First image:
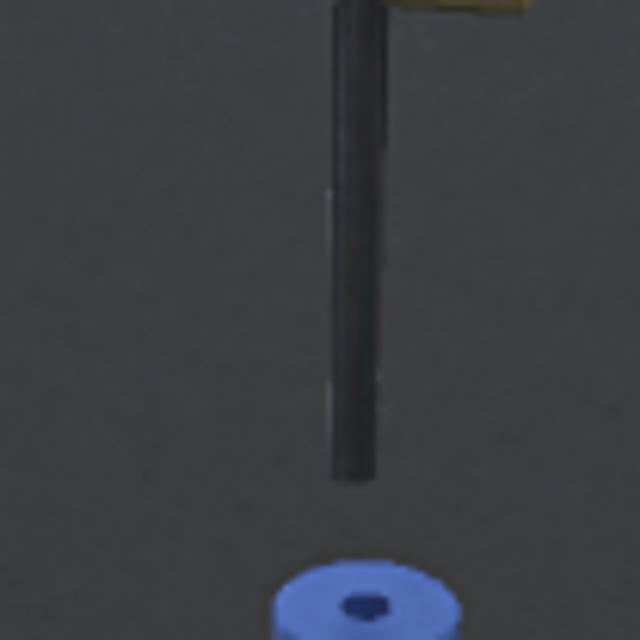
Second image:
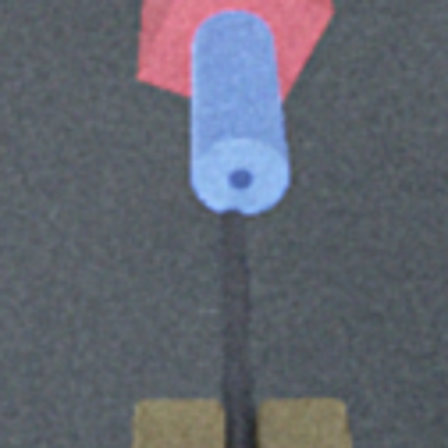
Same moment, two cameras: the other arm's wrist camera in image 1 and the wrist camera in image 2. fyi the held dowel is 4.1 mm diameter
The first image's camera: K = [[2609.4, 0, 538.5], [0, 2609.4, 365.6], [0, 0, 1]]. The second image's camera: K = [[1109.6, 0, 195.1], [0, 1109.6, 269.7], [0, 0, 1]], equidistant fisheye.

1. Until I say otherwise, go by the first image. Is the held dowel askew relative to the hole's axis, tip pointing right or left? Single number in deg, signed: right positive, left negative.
0
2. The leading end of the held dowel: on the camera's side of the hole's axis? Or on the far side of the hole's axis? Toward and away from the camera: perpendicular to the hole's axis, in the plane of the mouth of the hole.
far side
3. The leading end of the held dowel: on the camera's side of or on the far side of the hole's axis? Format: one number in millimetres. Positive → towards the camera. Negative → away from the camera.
-2
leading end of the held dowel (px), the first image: (351, 471)
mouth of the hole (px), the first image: (366, 606)
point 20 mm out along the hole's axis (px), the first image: (371, 386)
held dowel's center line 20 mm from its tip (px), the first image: (356, 242)
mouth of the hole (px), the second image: (240, 179)
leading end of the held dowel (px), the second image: (231, 218)
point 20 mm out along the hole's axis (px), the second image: (244, 266)
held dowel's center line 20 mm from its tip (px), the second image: (235, 315)
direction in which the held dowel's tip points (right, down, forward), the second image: [0.00, -0.68, 0.73]
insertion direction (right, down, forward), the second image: [0.00, -0.68, 0.73]
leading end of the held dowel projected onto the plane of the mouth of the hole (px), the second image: (229, 170)
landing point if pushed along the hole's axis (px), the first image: (349, 594)
